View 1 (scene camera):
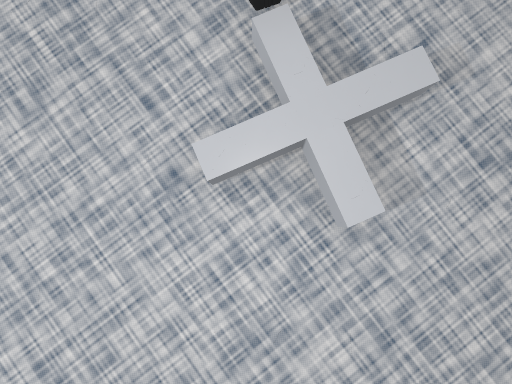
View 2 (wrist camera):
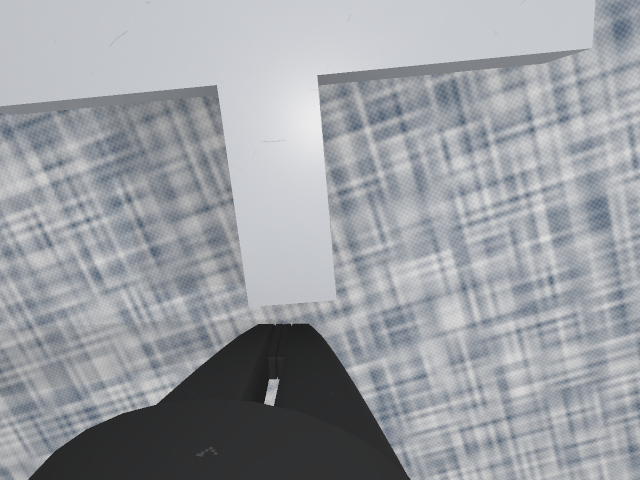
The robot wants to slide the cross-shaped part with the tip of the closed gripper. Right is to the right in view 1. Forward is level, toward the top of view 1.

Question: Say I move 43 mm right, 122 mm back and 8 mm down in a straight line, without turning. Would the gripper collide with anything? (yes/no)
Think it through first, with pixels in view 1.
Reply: Path of the gripper's tip: (266, 3) to (326, 174)
Height above the table: 5 mm to -3 mm
After 12 mm, a finger hits the cross-shaped part at (287, 3).
Answer: yes
